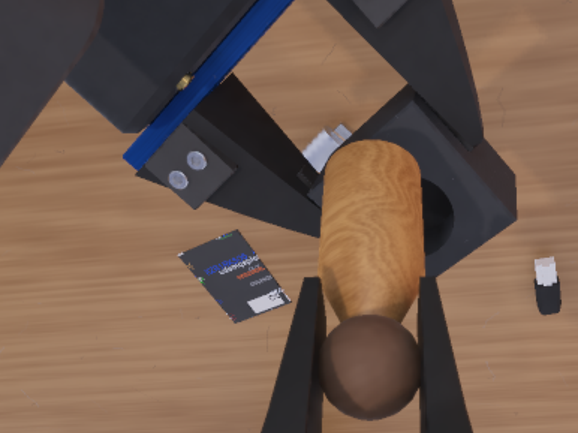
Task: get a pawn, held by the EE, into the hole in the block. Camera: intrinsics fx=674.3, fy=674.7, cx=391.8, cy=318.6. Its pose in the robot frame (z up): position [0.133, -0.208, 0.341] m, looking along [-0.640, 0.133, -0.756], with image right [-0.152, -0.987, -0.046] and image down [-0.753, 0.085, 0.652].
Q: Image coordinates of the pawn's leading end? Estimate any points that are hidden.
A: x=372, y=176

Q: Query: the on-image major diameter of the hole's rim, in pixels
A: 91 px

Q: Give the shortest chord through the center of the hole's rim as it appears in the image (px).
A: 82 px

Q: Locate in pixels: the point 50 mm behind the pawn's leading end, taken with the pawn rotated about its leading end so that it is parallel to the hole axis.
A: x=326, y=287

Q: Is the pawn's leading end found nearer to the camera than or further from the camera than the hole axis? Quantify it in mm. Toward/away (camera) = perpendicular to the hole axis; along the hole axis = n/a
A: nearer, 14.2 mm

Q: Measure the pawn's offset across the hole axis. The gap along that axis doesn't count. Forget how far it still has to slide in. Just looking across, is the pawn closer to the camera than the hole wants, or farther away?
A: closer

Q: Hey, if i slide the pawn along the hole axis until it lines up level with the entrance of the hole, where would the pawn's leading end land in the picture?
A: x=381, y=155

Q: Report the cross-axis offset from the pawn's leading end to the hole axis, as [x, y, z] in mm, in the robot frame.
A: [-17.7, -4.6, 2.5]

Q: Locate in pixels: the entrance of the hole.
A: x=408, y=218

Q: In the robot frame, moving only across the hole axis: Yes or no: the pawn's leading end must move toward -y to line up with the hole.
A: yes

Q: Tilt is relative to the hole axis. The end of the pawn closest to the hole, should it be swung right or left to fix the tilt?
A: It should be swung right.

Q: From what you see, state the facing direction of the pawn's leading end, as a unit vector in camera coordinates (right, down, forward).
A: [-0.01, -0.82, 0.58]

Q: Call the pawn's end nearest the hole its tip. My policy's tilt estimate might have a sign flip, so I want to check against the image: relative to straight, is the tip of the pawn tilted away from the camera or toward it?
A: The tip is tilted toward the camera.

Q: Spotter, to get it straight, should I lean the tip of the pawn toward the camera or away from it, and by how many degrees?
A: Away from the camera, 17.4°

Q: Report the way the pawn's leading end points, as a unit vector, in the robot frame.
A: [0.25, 0.01, -0.97]

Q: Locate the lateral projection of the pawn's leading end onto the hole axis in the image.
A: x=402, y=242

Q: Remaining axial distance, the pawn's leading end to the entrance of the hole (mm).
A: 13.6 mm

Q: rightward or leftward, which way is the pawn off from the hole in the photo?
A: leftward

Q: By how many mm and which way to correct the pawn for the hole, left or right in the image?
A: 11.8 mm right
